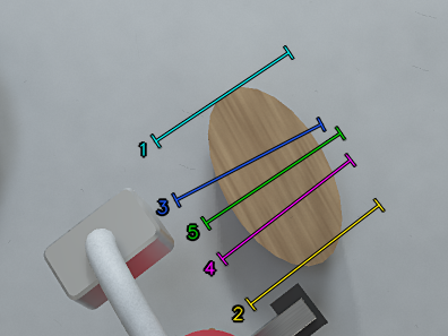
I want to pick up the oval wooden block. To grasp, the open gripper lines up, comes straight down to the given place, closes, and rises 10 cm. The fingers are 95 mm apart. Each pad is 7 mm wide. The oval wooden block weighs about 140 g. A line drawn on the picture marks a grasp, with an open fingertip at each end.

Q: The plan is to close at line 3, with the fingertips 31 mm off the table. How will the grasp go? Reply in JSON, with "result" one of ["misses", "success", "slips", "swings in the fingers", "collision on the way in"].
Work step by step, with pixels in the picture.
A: Open fingertips: (176, 200) and (321, 124)
Way in: clear.
The fingers overlap it by 13 mm from their tips.
Width at the pads: 59 mm
Once gripped, the pads press on it about 10° from head-on.
Weight: about 140 g
Center of mass: (273, 176), 14 mm horizontally from the middle of where it's gripped
The pads can hold that.
Answer: {"result": "success"}
